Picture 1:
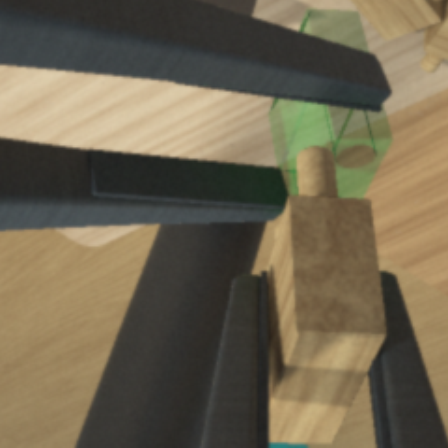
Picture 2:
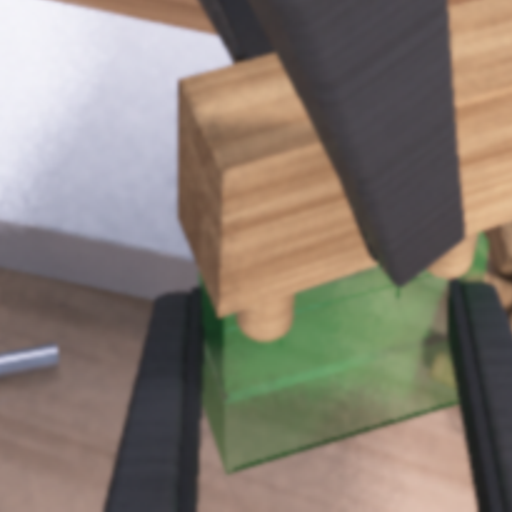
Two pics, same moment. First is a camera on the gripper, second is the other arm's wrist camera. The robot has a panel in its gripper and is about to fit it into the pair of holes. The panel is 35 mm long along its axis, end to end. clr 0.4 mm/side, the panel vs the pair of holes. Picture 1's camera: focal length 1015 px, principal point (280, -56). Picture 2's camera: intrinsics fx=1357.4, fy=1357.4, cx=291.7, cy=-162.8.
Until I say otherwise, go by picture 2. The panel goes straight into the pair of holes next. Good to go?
Not yet. Swing the panel's back end 3° left and 6° farther from the camera, pivoting on its leading end. Turn it 4° clockwise, as seen from its back end. Move the panel 1.7 mm left and 6.9 mm farther from the camera. Then slide it straight in.
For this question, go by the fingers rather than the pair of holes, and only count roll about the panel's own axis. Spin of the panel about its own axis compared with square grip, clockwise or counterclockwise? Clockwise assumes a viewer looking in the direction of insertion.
clockwise
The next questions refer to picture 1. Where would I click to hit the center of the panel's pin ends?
(303, 192)
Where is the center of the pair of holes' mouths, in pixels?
(338, 193)
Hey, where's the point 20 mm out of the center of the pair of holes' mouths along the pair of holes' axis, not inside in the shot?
(361, 298)
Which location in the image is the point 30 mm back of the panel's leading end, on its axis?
(314, 359)
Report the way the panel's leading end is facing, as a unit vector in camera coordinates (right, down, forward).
[-0.04, -0.69, 0.72]
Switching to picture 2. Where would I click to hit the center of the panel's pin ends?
(356, 287)
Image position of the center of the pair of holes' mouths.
(343, 243)
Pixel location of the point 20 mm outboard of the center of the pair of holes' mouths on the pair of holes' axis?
(349, 116)
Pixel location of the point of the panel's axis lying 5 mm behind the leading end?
(360, 260)
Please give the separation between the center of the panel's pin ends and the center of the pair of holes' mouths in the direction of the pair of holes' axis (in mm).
0.5 mm
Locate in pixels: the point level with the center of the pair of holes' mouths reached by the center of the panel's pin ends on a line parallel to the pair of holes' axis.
(356, 290)
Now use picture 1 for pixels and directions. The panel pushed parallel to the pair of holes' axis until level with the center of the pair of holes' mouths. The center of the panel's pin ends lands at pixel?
(302, 189)
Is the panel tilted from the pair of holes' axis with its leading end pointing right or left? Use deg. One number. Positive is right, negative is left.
6
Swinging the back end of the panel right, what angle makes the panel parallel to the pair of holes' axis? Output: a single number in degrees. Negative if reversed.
6
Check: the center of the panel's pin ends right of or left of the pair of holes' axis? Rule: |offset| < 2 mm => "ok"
left
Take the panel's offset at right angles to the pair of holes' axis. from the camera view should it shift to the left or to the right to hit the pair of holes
to the right
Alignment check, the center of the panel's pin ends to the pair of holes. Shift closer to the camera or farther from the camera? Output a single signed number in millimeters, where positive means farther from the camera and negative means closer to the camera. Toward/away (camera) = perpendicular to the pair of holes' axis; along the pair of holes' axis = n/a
3.6
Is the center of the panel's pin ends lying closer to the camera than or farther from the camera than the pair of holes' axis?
closer
